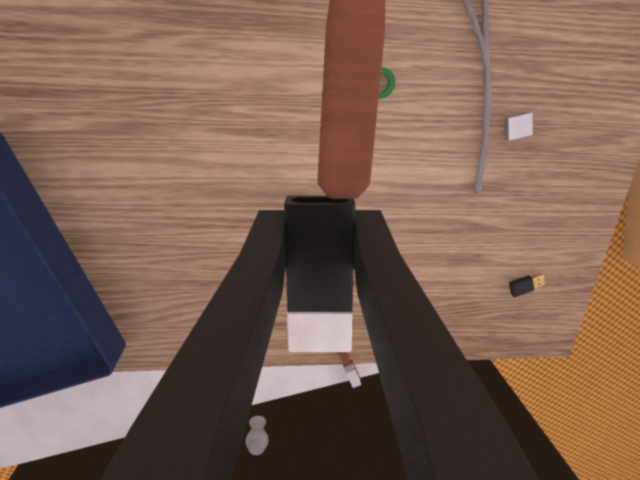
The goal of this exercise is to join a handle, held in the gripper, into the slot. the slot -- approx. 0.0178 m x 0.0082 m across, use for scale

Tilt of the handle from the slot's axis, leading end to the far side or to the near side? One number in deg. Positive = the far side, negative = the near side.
0
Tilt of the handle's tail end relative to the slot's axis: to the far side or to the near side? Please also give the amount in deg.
0°
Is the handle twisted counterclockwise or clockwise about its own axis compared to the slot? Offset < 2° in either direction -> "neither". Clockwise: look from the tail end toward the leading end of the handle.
Counterclockwise
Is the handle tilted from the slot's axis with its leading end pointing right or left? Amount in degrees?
Left, 3°
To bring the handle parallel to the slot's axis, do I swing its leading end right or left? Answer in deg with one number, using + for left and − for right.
-3
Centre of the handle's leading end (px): (342,196)
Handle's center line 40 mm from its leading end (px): (353,54)
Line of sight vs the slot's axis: 76°
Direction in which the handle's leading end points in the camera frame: [-0.06, 0.94, 0.33]
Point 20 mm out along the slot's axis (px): (319,133)
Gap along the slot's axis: 1.3 mm
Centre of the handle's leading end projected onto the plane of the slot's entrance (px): (342,200)
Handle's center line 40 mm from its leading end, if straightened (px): (345,53)
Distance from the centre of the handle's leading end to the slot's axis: 7.1 mm
